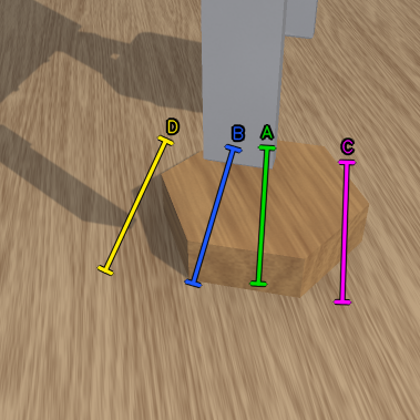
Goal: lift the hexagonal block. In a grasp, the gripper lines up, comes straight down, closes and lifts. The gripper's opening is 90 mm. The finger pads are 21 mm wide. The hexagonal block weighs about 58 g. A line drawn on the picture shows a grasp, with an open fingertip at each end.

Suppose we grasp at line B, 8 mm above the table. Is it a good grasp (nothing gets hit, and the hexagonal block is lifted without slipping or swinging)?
Yes.
